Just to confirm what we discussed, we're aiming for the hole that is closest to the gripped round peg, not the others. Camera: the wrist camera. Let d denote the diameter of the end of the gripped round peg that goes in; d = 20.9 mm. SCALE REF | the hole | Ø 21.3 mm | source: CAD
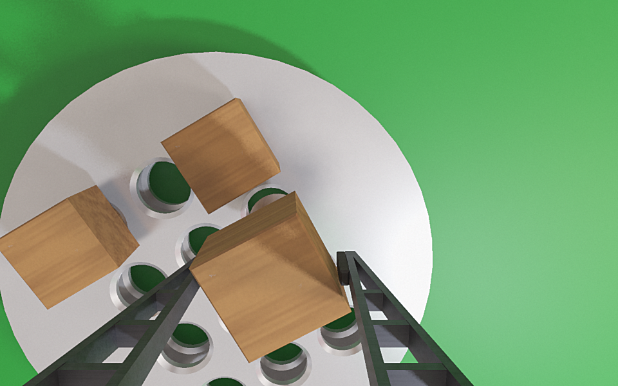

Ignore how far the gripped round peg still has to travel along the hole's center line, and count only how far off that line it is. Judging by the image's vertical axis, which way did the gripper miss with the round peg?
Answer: Up

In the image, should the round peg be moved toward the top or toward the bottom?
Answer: Bottom

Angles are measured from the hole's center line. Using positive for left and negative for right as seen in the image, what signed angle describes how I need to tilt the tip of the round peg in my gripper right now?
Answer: 2°

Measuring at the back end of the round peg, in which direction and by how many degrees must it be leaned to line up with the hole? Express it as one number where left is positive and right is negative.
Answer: -2°

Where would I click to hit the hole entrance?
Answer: [271, 213]

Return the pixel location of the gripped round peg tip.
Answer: [277, 220]

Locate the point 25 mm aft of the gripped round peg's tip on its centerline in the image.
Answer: [275, 242]

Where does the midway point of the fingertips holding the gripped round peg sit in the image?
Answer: [279, 257]

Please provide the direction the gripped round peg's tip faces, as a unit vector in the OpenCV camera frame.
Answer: [-0.05, -0.21, 0.98]

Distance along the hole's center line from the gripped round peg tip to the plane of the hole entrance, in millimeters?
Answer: Hard to tell from nearly end-on: probably 11 to 30 mm. A look from the side would help.

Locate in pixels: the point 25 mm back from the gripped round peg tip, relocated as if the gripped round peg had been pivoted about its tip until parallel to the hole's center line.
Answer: [279, 241]

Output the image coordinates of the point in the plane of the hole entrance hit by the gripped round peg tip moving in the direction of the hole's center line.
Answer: [276, 209]
